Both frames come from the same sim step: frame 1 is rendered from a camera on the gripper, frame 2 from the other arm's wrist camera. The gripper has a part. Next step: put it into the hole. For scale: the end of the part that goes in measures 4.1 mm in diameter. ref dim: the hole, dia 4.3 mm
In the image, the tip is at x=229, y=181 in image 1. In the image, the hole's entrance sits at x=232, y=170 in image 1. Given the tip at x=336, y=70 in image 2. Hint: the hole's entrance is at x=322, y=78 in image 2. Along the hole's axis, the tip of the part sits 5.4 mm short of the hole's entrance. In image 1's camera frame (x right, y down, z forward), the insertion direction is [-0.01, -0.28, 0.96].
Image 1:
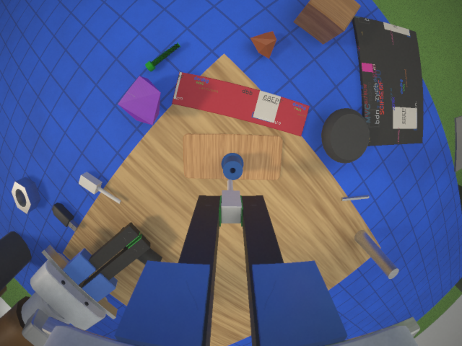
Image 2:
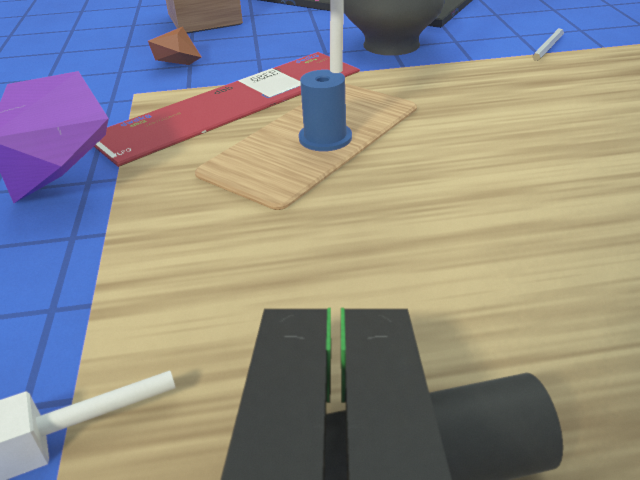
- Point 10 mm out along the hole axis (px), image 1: x=233, y=174
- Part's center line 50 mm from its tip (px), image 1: x=231, y=214
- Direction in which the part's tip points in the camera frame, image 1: [-0.02, -0.33, 0.94]
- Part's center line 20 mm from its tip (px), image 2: x=336, y=9
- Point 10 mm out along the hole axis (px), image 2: x=321, y=50
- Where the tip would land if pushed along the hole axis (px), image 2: x=336, y=85
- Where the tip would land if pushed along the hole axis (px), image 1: x=229, y=179
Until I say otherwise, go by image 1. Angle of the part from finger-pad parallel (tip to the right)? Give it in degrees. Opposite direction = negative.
-1
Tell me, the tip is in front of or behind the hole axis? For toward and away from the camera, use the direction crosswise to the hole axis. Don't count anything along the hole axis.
Behind
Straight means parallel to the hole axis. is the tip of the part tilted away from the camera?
no
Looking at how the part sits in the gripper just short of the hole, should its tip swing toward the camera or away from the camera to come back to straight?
Its tip should swing 3° away from the camera.
